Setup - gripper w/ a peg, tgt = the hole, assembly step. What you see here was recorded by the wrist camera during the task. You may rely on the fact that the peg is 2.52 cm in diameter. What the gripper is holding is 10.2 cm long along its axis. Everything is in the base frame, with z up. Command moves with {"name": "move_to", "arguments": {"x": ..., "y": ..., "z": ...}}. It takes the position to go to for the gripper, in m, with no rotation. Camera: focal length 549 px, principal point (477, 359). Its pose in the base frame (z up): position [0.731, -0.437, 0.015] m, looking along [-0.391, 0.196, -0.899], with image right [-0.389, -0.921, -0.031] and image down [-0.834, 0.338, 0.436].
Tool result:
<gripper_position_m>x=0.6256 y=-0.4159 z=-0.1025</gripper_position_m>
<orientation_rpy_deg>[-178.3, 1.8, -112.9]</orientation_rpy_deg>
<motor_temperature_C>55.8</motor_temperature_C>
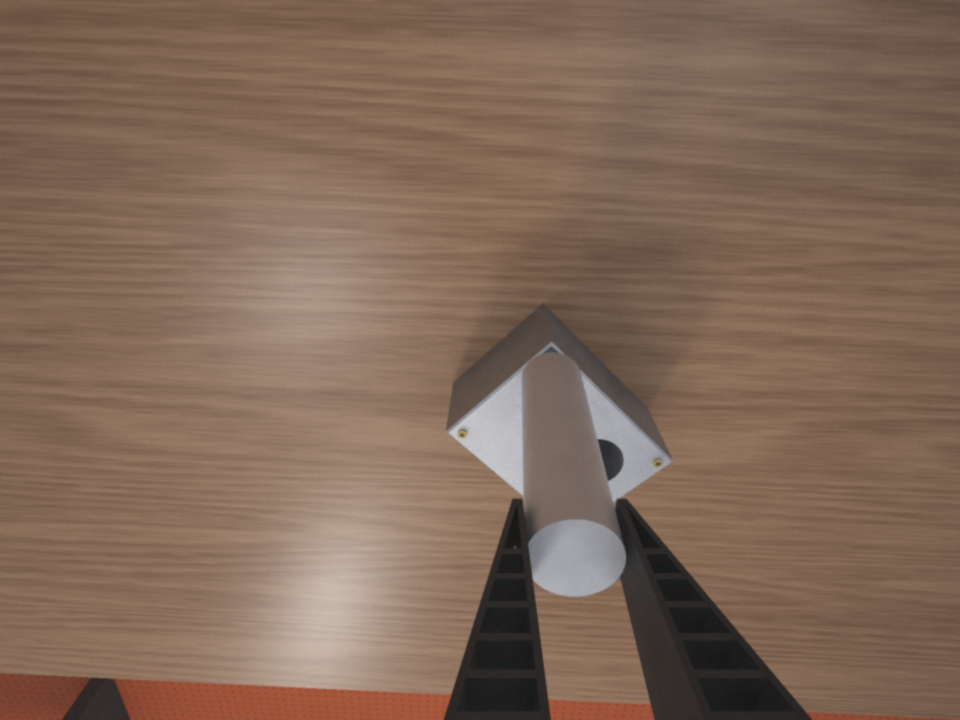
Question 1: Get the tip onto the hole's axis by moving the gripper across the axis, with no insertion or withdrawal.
{"name": "move_to", "arguments": {"x": 0.5723, "y": -0.4198, "z": -0.1025}}
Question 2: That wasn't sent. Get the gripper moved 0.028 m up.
{"name": "move_to", "arguments": {"x": 0.6256, "y": -0.4159, "z": -0.0745}}
